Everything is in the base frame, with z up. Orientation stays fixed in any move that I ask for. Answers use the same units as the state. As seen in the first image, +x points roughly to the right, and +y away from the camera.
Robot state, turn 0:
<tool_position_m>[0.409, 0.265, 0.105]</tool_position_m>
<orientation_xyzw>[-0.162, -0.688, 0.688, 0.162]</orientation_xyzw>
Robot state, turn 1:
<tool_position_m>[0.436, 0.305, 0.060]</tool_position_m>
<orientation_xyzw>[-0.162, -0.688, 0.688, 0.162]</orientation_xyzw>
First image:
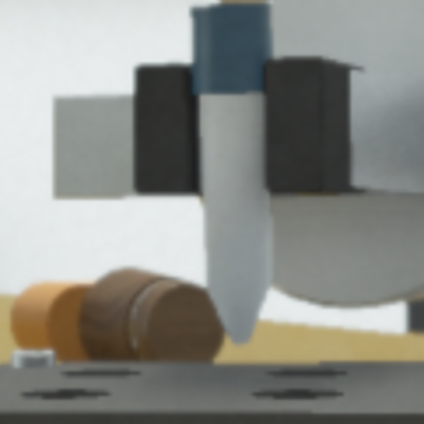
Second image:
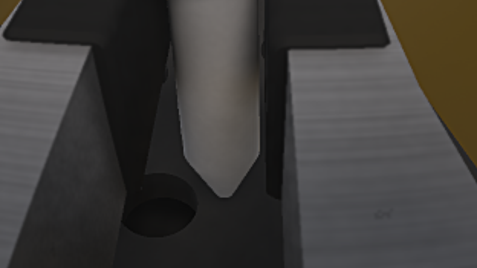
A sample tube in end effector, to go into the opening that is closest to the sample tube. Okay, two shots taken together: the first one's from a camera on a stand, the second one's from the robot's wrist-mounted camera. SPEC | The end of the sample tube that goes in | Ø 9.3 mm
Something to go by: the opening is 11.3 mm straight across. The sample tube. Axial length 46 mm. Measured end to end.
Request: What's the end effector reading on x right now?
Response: 0.436 m
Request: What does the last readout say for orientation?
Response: [-0.162, -0.688, 0.688, 0.162]
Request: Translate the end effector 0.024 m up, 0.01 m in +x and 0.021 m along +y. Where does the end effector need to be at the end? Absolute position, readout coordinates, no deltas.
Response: [0.446, 0.326, 0.084]
